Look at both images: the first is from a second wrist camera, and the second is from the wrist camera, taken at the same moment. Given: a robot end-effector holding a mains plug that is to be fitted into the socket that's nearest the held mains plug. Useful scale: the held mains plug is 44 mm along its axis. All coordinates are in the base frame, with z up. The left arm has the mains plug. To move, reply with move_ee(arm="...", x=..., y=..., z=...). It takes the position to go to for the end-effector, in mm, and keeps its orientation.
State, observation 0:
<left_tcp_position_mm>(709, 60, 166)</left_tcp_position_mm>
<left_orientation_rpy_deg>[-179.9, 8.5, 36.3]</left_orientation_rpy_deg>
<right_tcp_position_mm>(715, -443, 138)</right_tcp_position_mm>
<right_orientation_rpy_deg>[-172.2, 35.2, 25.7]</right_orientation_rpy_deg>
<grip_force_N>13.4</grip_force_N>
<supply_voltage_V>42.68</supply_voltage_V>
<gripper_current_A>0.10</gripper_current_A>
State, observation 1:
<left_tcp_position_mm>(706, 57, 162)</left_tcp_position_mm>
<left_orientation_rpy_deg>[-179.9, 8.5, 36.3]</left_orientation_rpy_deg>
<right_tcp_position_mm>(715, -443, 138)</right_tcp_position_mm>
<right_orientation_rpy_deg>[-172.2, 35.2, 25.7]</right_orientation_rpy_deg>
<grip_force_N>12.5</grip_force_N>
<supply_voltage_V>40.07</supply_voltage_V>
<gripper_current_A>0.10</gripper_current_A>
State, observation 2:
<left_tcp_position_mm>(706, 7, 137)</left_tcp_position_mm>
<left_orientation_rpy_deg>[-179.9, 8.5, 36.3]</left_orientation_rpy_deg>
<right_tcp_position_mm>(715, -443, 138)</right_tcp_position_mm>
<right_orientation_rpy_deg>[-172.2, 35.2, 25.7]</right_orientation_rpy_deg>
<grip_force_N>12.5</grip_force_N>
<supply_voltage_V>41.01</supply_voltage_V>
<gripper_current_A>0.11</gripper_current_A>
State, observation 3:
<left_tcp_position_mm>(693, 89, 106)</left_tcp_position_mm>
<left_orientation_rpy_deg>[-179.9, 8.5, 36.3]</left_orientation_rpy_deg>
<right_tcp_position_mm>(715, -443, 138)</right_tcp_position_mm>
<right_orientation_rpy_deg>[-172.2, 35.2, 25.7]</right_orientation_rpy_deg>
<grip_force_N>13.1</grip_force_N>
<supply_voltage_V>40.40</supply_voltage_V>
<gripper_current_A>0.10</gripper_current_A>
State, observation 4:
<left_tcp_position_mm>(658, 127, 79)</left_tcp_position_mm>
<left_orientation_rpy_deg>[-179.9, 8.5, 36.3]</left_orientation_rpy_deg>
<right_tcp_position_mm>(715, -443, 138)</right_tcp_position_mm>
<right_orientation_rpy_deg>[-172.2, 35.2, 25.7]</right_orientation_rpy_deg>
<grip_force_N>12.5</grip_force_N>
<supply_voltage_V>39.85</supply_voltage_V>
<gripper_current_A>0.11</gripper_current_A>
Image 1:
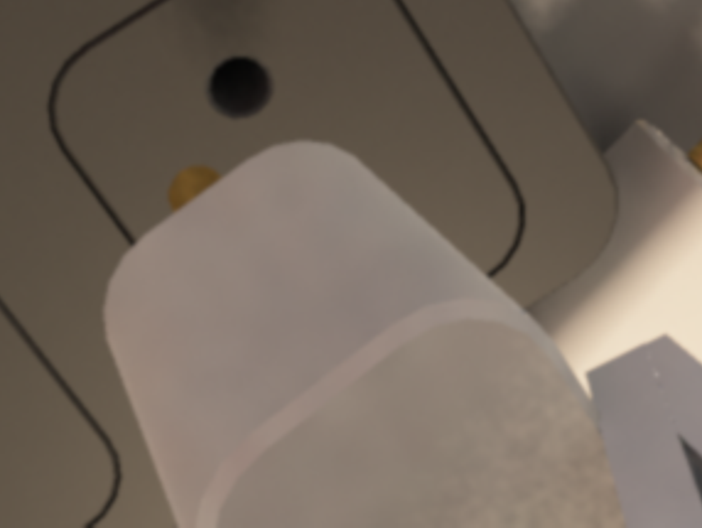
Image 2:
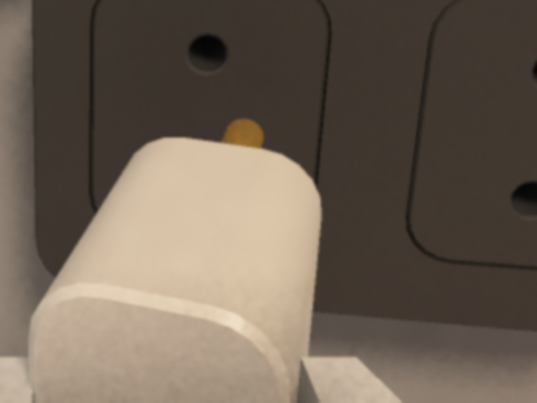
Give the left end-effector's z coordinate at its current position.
79

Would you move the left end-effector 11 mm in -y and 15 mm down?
move_ee(arm="left", x=658, y=116, z=64)
